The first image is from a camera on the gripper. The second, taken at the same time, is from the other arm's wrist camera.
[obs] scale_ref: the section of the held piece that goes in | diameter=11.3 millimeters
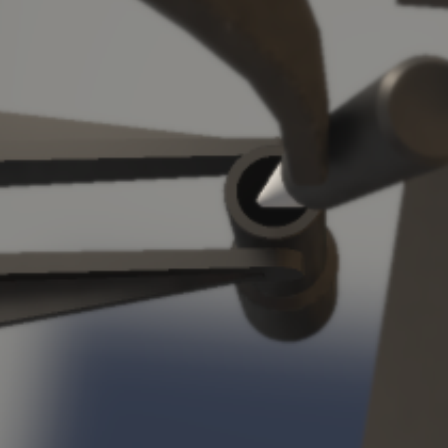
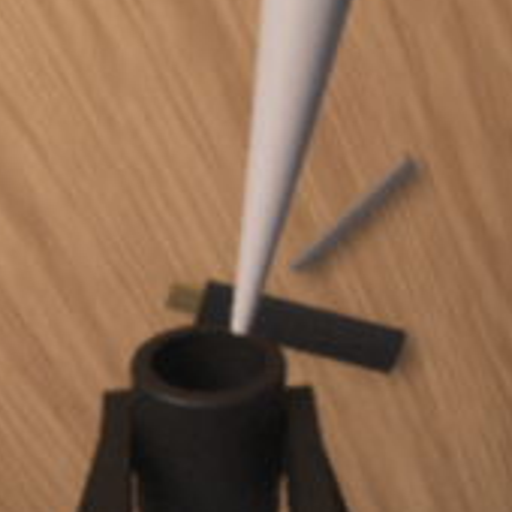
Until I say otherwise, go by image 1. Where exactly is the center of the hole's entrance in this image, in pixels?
[274, 190]

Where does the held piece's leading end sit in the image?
[263, 200]

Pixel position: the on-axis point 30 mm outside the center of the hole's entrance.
[266, 131]

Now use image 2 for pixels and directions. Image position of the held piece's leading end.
[240, 331]

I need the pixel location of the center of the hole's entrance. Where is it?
[208, 360]

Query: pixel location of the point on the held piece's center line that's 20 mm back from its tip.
[272, 175]

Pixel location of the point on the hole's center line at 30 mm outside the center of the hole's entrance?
[205, 140]

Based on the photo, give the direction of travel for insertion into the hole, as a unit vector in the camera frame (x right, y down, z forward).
[0.07, 0.91, 0.42]

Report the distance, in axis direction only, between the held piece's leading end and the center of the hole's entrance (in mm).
5

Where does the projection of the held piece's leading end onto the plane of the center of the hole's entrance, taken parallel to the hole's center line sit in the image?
[239, 367]

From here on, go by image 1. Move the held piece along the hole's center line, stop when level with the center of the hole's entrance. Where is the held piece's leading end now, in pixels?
[264, 209]

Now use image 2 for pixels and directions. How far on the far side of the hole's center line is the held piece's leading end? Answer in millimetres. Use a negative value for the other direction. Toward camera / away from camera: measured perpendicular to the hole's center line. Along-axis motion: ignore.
-2

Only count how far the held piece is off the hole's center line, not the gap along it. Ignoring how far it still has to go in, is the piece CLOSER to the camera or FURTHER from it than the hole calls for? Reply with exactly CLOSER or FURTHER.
CLOSER

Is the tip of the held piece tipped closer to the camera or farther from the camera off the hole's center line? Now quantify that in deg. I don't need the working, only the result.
16° closer

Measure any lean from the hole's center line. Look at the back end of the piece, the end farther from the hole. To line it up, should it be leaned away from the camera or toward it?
Toward it

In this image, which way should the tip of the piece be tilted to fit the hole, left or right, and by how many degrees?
Right, 12 degrees

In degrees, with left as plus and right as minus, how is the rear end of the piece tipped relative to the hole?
-12°

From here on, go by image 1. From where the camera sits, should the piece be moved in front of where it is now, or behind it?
behind

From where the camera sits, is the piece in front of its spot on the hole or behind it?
in front
